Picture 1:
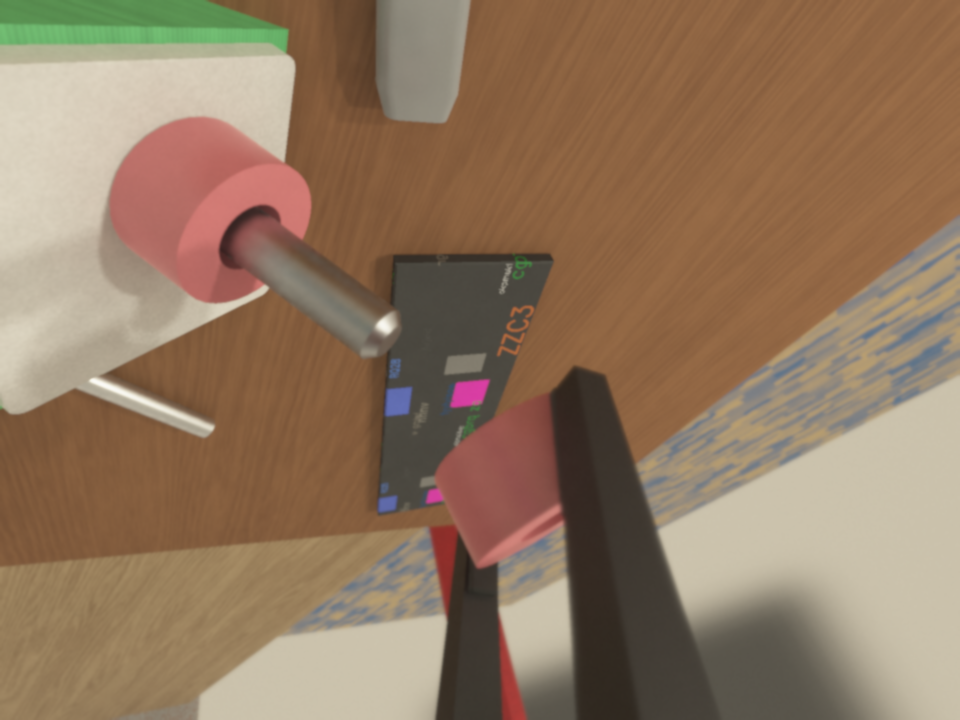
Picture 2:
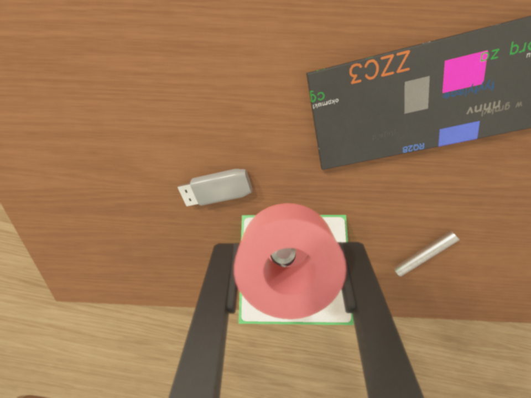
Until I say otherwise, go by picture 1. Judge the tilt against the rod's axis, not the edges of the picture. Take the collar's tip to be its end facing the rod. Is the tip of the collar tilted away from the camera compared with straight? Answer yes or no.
yes
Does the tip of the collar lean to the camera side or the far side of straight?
It leans to the far side, by 20°.
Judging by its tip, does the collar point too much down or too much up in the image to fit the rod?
up
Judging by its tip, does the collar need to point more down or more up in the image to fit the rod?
down
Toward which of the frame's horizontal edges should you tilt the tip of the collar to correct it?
Toward the bottom edge
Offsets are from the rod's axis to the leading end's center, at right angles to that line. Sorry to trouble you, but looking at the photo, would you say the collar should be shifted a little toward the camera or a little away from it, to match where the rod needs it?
toward
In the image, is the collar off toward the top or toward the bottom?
Bottom
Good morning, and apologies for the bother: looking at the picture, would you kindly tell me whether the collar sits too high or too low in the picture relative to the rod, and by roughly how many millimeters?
Too low, by 1.1 mm
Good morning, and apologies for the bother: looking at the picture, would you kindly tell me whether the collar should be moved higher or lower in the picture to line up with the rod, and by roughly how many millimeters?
Higher, by 1.1 mm
